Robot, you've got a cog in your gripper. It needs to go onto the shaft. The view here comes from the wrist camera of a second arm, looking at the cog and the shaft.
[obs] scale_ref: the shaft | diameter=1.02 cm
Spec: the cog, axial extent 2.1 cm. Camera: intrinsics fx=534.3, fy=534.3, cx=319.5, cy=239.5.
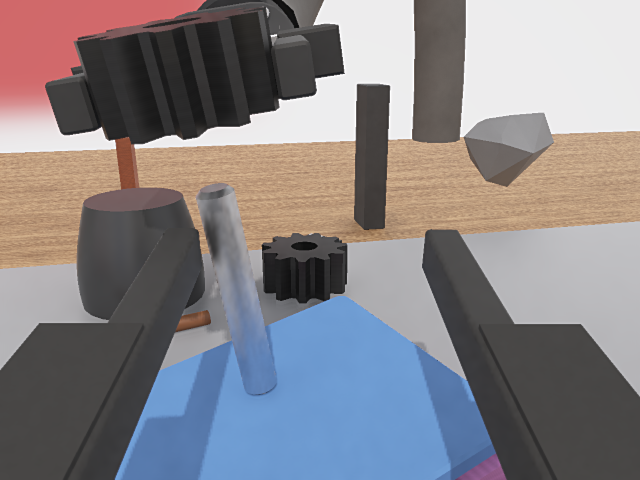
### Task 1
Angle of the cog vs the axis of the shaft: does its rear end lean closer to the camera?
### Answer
yes
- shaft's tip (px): (213, 187)
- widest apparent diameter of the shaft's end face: 28 px
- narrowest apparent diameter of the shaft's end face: 8 px
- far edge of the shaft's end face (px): (212, 184)
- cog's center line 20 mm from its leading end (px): (173, 28)
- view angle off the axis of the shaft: 74 degrees
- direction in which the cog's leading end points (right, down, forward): [0.14, 0.88, 0.46]
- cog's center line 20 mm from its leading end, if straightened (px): (174, 28)
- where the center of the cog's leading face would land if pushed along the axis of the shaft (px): (212, 188)
